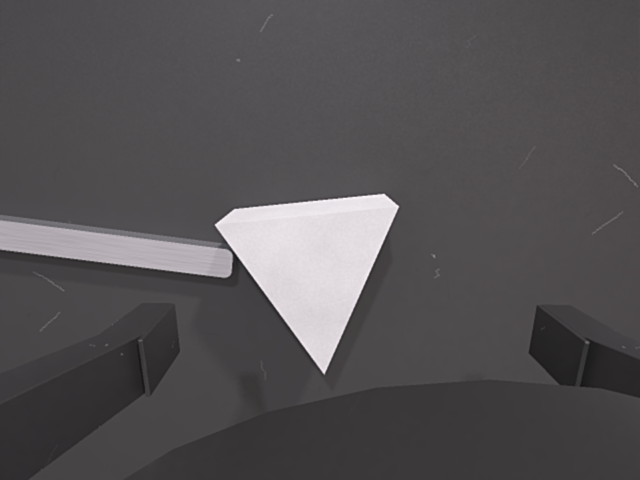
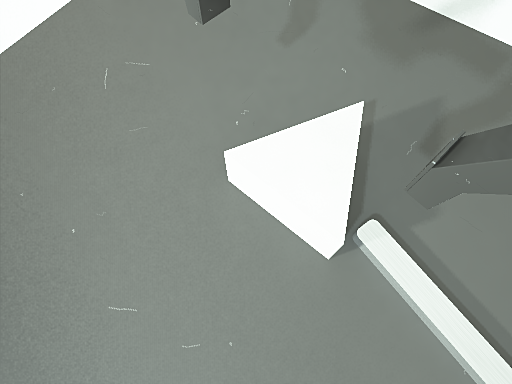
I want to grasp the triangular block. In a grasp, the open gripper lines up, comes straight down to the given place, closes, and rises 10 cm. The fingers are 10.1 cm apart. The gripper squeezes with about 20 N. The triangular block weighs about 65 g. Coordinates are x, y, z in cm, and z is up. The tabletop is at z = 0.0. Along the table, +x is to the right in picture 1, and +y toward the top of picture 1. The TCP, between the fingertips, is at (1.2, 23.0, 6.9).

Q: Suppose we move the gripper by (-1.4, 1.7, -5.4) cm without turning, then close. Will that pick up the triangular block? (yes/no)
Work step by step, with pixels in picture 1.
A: Open fingertips: (188, 227) and (431, 228)
Their height above the table: 1.5 cm
Way in: clear.
The fingers overlap it by 1.7 cm from their tips.
Width at the pads: 6.5 cm
Once gripped, the pads press on it about 10° from head-on.
Weight: about 65 g
Center of mass: (313, 259), 1.7 cm horizontally from the middle of where it's gripped
The pads can hold that.
Answer: yes
